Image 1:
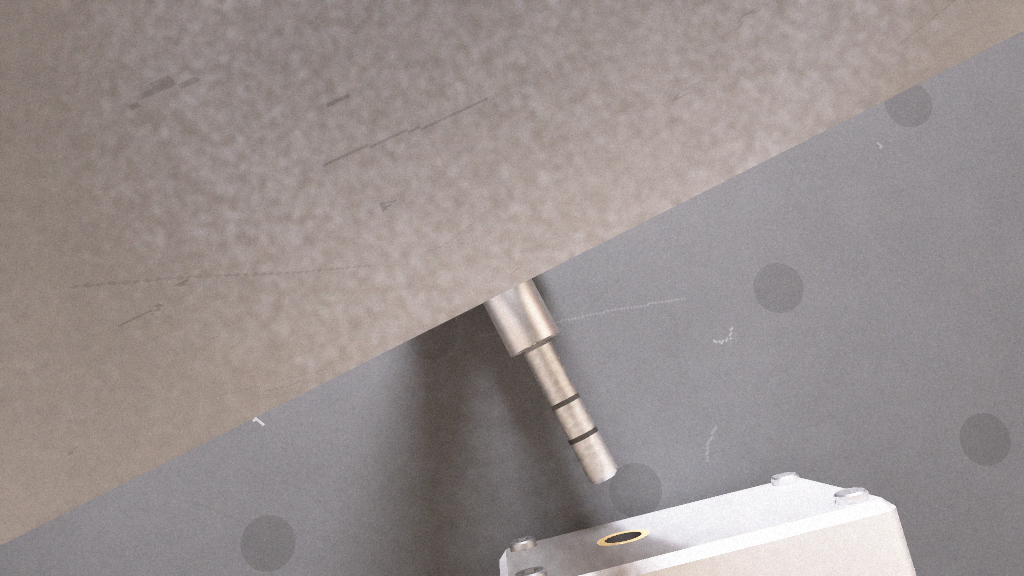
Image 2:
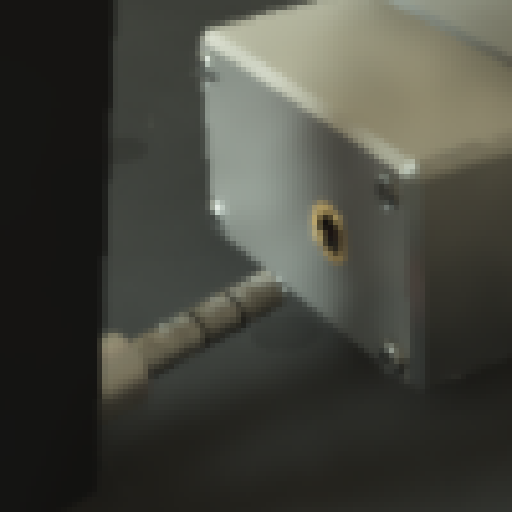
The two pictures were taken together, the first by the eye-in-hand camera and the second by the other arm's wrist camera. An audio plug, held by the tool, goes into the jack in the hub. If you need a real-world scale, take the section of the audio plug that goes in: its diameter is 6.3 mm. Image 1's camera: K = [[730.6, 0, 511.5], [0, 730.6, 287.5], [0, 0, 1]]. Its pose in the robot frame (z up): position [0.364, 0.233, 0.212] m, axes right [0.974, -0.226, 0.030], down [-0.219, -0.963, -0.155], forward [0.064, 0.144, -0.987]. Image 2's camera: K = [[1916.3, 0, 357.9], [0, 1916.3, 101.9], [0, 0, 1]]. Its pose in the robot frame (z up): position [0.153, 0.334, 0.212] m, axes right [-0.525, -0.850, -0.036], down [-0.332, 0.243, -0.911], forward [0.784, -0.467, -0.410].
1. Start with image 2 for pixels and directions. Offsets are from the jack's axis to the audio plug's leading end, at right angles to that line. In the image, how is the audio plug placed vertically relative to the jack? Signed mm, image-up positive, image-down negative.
-5.4 mm
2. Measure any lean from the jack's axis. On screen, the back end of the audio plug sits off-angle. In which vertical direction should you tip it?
Up
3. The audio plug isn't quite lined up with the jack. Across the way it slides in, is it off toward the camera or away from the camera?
away
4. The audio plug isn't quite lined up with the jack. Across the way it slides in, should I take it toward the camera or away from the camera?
toward
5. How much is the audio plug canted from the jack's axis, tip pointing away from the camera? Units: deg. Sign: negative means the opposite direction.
12
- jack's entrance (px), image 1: [623, 537]
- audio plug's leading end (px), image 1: [605, 478]
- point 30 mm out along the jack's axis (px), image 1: [584, 380]
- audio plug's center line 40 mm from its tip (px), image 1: [512, 301]
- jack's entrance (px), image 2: [330, 233]
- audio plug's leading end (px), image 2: [274, 288]
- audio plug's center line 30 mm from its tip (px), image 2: [125, 369]
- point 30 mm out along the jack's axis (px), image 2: [157, 288]
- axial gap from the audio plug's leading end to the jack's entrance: 10.3 mm
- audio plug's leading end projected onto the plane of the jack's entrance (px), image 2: [330, 269]
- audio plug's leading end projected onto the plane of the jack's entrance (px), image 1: [618, 531]
